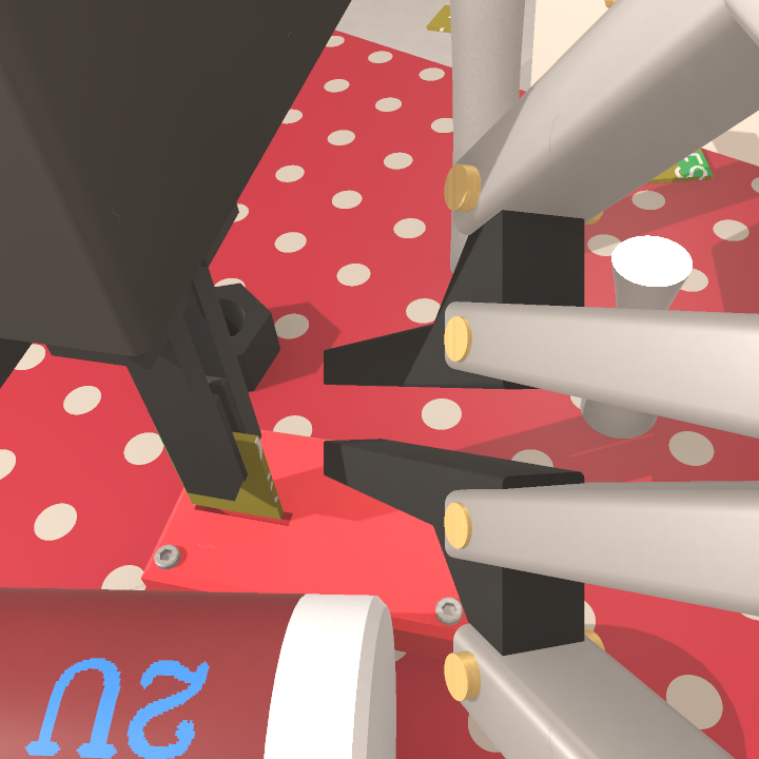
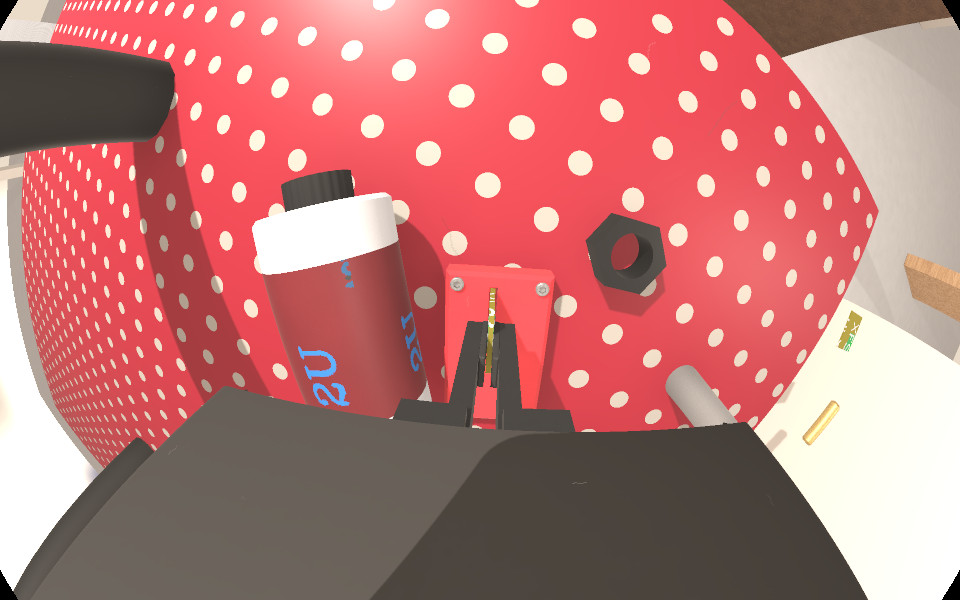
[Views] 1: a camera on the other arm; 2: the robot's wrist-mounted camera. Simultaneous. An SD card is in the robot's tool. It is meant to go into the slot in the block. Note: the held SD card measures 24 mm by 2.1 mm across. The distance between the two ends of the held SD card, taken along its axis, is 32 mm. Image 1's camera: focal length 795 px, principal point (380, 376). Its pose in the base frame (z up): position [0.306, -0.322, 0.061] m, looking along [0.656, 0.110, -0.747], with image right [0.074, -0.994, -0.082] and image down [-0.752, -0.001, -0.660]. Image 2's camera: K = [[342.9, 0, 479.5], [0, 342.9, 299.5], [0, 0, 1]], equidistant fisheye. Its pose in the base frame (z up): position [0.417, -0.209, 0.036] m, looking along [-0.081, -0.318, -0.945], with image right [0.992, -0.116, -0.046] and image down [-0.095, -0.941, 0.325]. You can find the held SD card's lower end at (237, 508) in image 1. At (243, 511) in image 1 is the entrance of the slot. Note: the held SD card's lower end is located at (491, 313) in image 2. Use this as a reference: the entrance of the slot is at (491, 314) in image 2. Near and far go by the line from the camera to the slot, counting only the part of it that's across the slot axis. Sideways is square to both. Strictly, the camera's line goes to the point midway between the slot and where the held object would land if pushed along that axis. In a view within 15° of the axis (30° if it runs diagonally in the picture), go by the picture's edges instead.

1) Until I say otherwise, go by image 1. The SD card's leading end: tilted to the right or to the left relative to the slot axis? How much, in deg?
0°
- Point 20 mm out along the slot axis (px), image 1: (225, 465)
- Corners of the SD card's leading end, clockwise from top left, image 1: (195, 497), (283, 512), (281, 520), (192, 504)
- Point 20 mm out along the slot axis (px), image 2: (491, 332)
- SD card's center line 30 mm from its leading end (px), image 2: (489, 343)
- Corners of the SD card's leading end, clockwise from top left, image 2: (490, 287), (495, 288), (491, 337), (487, 337)
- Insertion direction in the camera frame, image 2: [0.05, -0.33, 0.94]
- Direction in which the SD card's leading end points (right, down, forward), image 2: [0.05, -0.33, 0.94]
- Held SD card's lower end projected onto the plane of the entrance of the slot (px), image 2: (491, 312)
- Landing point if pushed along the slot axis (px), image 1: (238, 511)
